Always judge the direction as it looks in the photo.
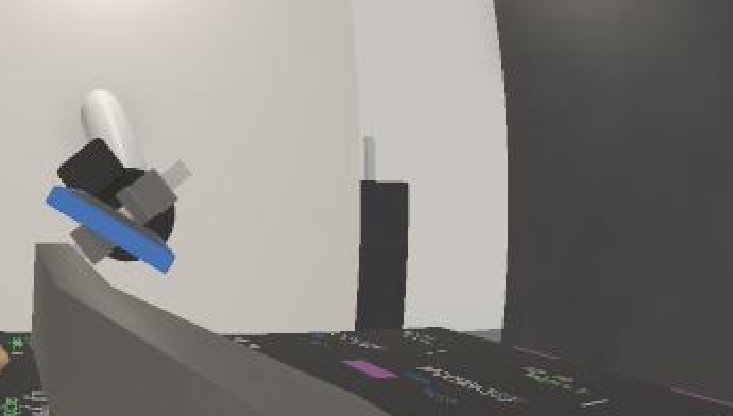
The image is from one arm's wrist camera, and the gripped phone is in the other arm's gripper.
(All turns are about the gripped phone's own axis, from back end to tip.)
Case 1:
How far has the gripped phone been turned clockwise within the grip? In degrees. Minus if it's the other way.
-22
